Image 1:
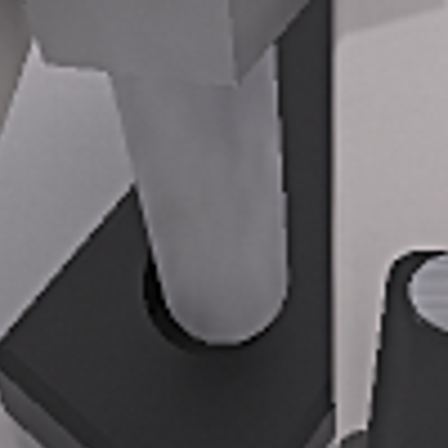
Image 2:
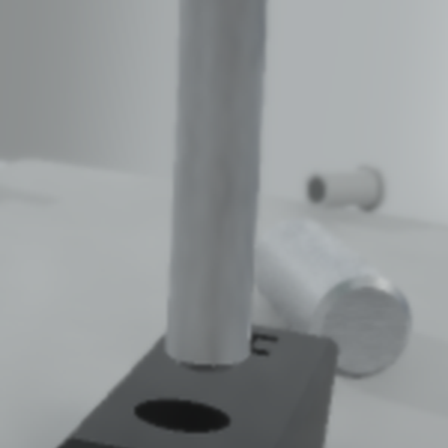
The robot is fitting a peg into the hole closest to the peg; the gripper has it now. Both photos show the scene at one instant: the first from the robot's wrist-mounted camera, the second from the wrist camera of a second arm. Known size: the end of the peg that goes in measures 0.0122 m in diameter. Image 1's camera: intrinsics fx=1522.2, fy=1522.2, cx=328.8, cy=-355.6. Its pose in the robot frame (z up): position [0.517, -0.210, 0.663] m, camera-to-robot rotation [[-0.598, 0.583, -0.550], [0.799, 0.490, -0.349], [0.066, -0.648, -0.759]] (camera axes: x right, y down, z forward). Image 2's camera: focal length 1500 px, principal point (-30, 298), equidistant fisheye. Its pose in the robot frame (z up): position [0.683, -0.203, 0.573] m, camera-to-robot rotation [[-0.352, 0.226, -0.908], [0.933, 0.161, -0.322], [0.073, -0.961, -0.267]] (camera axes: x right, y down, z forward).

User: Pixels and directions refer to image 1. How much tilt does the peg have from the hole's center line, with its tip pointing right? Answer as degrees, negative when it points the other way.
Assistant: 4
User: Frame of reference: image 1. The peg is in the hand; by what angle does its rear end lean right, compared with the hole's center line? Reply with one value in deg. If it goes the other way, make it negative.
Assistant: -4
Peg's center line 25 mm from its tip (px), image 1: (211, 185)
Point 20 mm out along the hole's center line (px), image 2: (198, 285)
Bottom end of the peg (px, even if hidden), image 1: (226, 283)
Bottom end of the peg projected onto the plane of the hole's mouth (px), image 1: (225, 313)
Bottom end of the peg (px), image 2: (206, 362)
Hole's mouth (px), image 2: (182, 415)
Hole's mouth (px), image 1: (213, 281)
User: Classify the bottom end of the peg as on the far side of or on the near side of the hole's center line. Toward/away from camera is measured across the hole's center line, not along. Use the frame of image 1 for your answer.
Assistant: Near side
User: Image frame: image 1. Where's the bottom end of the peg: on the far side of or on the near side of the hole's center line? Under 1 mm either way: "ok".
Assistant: Near side
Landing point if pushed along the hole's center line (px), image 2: (198, 422)
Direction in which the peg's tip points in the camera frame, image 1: [0.00, 0.65, 0.76]
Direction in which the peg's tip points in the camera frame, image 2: [-0.01, 0.96, 0.28]
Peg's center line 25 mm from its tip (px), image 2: (215, 193)
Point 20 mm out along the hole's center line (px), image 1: (215, 211)
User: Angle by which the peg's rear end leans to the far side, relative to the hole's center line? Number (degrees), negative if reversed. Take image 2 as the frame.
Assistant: -2
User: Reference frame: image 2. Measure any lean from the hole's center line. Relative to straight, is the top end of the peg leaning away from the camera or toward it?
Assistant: It leans 2 degrees toward the camera.
